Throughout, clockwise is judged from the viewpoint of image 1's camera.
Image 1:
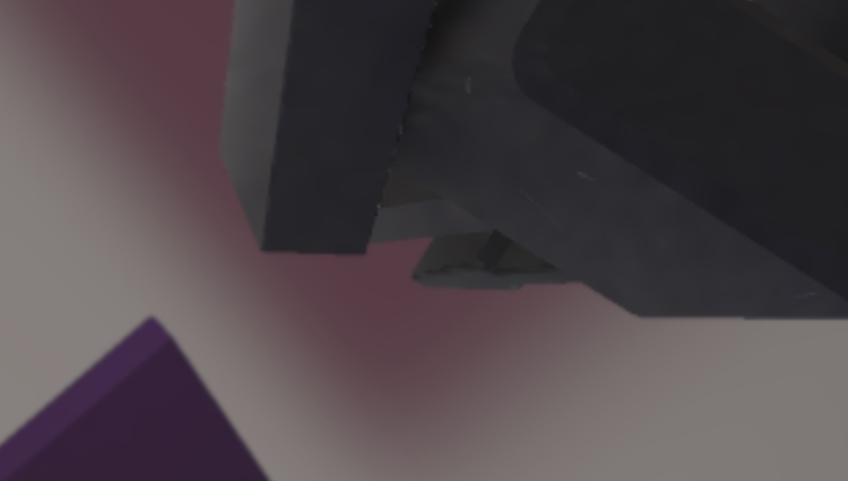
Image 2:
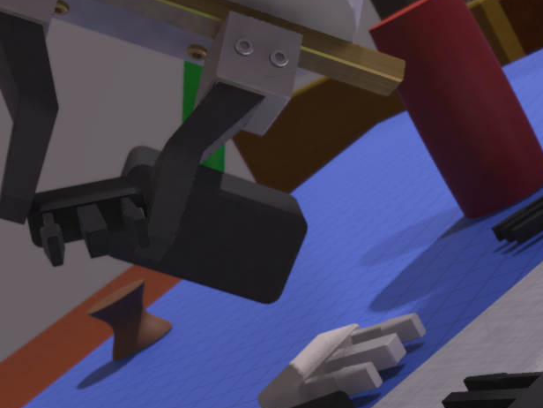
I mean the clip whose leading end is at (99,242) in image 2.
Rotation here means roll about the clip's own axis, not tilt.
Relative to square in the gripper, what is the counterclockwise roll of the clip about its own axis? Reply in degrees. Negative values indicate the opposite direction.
-27
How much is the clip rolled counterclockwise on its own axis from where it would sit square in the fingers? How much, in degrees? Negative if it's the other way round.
-27
